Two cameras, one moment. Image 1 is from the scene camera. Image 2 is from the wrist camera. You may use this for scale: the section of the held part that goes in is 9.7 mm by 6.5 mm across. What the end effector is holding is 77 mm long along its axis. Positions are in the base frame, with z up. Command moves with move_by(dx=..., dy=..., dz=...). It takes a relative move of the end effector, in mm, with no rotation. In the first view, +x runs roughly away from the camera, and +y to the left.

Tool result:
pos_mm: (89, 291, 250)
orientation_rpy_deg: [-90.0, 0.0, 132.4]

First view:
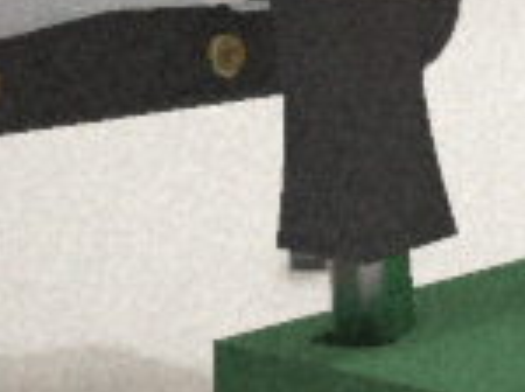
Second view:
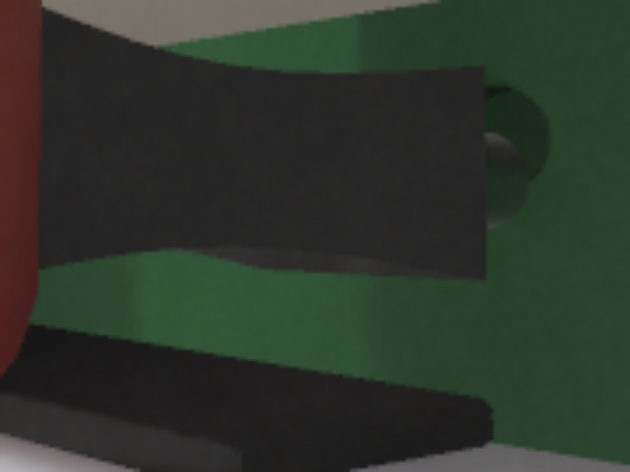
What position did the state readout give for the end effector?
(89, 291, 250)
